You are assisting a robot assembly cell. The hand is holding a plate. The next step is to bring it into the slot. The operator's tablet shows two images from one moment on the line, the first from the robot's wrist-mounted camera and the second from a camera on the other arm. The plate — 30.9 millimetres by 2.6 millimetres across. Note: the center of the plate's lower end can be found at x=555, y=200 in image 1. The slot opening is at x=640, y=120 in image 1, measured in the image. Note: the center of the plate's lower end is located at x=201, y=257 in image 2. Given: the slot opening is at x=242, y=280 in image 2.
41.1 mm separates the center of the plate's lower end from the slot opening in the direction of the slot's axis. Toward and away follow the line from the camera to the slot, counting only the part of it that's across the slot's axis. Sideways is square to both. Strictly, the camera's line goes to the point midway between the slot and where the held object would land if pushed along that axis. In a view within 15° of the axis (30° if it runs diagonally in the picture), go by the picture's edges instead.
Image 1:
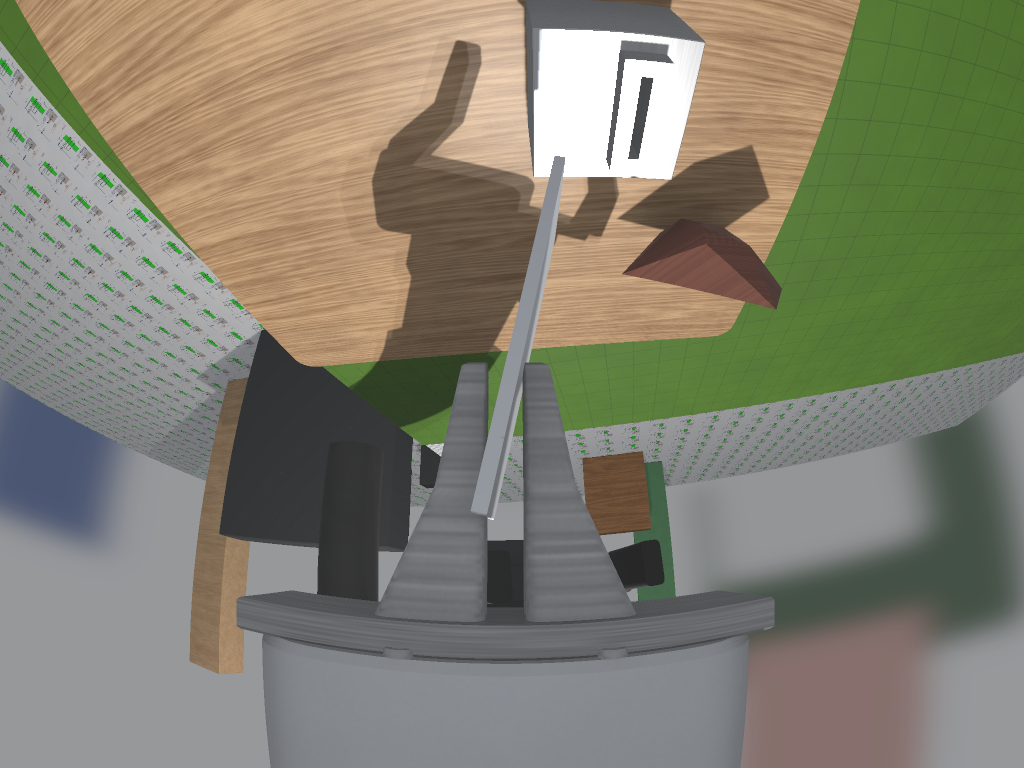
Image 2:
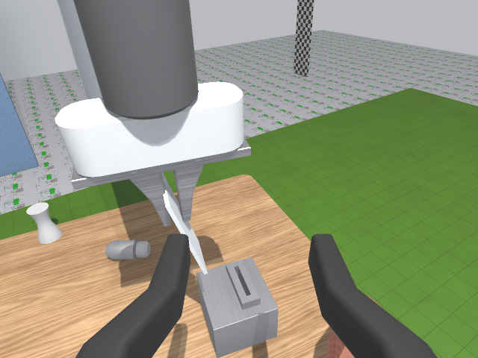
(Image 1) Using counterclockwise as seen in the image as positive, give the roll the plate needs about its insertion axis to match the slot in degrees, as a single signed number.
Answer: 3
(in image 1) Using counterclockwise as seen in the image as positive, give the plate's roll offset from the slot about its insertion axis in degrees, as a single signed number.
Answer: -3
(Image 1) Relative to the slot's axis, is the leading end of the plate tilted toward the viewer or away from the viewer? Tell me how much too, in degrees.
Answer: 2° toward
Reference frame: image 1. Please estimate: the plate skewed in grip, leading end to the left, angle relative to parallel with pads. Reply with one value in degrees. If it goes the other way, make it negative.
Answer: -12
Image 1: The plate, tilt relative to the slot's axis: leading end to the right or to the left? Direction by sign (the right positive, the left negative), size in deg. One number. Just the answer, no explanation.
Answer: 15
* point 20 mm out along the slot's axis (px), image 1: x=656, y=153
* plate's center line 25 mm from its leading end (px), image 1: x=537, y=281
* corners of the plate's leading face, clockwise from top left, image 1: x=554, y=154, x=565, y=156, x=555, y=238, x=546, y=236
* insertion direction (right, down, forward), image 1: [-0.02, -0.88, 0.47]
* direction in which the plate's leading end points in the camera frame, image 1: [0.21, -0.92, 0.34]
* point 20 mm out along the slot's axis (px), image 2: x=241, y=263
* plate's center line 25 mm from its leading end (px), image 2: x=190, y=237
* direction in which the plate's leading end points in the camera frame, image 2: [0.22, 0.71, 0.67]
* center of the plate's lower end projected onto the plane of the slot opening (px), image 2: x=206, y=292
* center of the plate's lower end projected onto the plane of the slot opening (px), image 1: x=542, y=121
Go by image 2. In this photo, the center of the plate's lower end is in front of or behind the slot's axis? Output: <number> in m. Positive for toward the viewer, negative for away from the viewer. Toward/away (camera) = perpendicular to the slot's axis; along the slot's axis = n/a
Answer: 0.0084
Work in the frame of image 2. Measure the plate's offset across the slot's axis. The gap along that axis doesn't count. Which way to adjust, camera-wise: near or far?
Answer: Far.
